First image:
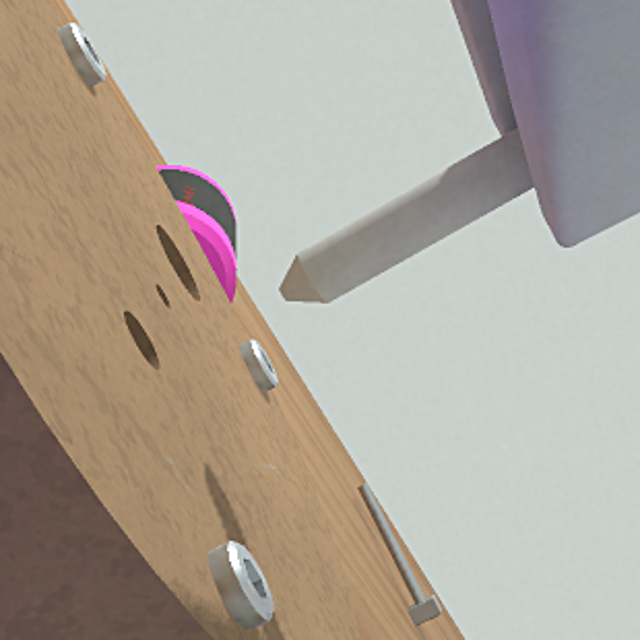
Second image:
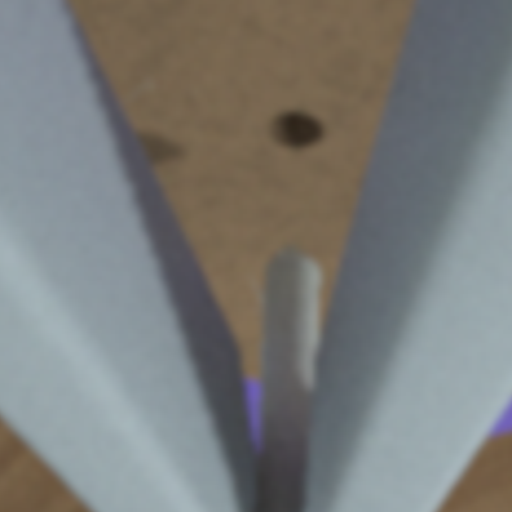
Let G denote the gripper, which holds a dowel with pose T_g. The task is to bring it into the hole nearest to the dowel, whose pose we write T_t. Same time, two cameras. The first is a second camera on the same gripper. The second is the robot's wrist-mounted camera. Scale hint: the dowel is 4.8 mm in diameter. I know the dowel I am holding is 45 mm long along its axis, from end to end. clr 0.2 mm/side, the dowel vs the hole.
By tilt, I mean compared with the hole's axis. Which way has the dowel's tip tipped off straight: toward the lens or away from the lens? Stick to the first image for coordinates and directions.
Away from the lens, by 4.1°.
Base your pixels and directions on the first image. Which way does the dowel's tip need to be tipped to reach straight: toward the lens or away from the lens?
Toward the lens, by 4.1°.
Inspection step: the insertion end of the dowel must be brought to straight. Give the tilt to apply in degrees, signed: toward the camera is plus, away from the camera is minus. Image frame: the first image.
4.1°
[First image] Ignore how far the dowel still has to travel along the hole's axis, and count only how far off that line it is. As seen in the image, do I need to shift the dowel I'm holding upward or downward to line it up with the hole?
upward
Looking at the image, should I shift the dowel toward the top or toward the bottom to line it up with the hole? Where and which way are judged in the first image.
Shift it toward the top of the image.
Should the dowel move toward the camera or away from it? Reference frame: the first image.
toward
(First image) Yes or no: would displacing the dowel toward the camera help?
Yes
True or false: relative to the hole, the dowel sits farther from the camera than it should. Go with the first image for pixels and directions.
True
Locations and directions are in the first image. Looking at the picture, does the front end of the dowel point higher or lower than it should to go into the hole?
lower
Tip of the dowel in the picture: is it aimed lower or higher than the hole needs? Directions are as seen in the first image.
lower
